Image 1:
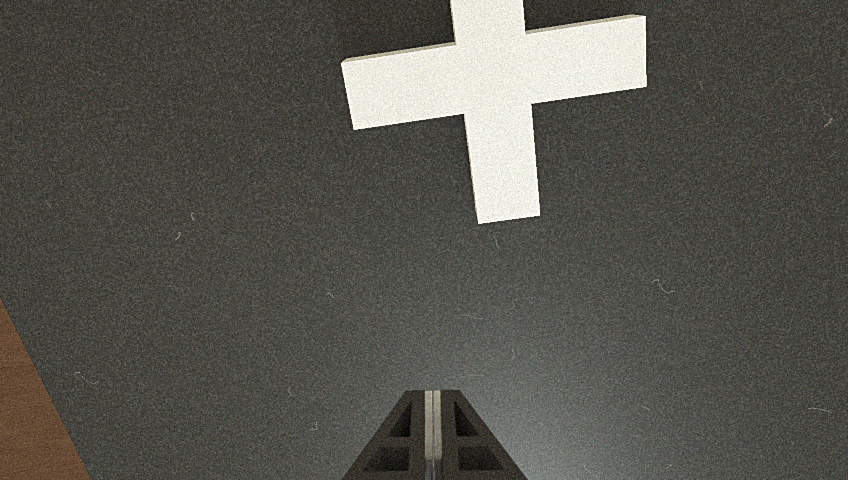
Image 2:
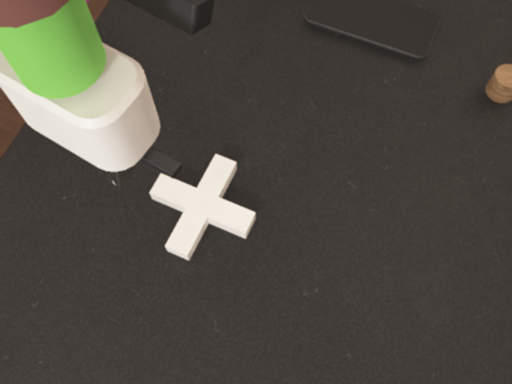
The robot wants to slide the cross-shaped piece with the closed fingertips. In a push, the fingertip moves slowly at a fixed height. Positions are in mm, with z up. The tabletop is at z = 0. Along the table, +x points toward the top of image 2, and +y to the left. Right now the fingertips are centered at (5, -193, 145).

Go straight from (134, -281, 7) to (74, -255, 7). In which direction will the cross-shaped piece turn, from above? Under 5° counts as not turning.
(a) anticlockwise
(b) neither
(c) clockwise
b
